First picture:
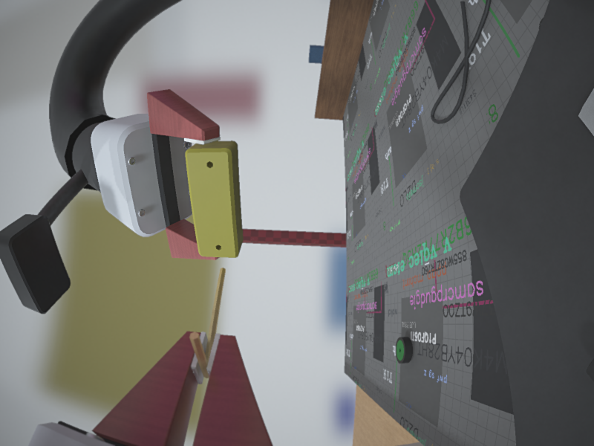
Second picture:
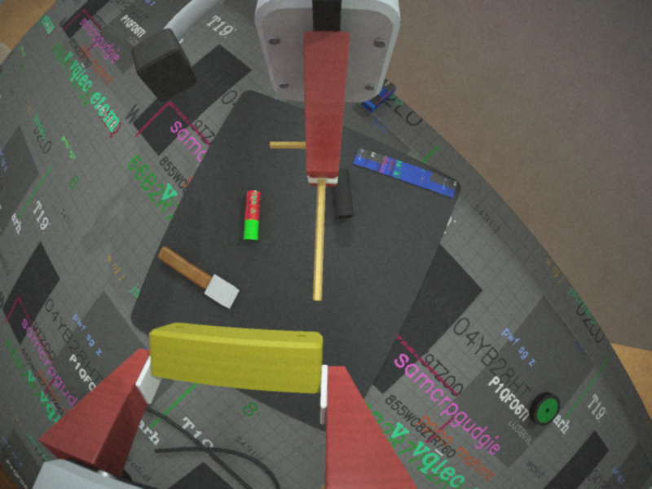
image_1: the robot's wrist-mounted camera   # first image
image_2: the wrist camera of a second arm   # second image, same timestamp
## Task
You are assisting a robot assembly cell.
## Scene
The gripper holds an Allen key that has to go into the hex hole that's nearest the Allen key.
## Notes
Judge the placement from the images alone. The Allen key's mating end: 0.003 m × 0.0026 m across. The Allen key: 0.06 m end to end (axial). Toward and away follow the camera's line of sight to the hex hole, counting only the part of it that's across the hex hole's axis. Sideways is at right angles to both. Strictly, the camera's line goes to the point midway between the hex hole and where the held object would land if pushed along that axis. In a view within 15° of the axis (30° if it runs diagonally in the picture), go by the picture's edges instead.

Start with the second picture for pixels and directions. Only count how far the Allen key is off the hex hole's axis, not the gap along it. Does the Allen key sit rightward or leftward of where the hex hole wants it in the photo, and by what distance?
Rightward, 5.2 mm

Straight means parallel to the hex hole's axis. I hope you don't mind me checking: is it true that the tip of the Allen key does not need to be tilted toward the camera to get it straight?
Yes

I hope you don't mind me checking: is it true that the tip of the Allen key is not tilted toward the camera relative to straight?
No

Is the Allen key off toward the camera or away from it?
away
